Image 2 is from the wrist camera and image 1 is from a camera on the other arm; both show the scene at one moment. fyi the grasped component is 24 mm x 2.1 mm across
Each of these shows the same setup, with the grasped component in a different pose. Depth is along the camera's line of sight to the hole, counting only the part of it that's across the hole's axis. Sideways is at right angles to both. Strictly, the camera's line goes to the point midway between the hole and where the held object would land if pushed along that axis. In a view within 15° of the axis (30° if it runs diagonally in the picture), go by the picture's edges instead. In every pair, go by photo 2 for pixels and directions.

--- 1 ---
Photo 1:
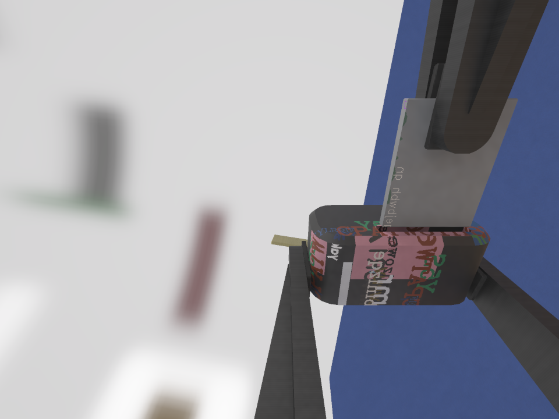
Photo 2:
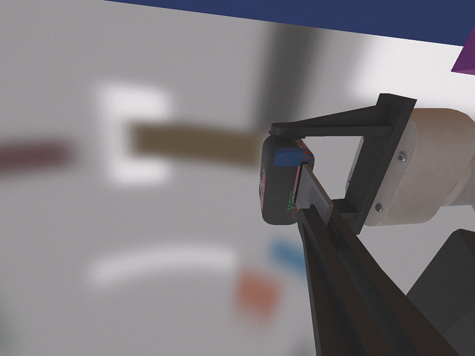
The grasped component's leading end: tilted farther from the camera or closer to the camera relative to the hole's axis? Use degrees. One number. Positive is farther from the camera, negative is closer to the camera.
0

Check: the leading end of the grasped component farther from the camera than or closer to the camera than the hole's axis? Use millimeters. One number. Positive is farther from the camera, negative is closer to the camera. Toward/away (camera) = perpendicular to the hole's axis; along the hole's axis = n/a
0.0

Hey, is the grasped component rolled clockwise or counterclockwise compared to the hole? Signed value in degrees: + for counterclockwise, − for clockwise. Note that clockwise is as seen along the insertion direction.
0

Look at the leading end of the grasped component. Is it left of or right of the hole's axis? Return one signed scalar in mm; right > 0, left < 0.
0.0

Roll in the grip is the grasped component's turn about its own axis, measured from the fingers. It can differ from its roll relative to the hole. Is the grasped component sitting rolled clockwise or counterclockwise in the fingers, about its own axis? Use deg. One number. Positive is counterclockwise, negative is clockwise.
0

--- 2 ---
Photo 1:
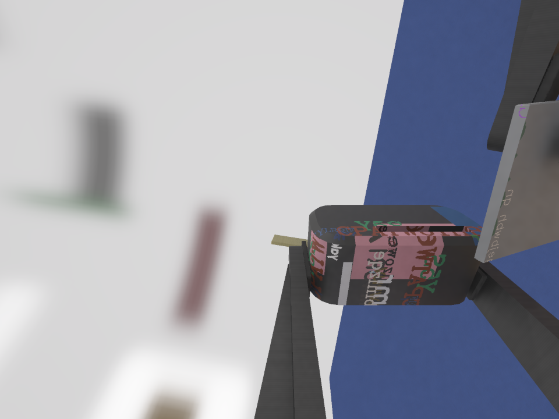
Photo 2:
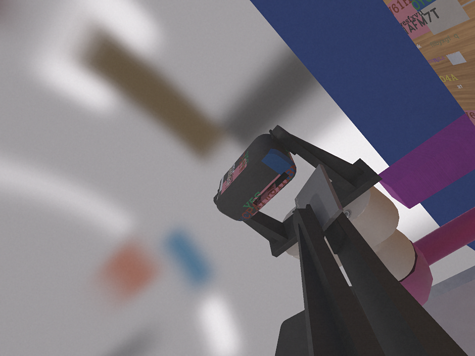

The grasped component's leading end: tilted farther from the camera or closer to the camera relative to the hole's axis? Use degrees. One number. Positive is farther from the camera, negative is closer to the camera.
0

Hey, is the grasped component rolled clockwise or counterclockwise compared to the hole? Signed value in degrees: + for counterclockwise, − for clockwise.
17

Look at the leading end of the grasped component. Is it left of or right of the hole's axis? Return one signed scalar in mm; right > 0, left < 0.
19.4

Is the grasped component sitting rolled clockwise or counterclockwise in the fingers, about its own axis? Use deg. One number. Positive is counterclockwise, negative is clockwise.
-19
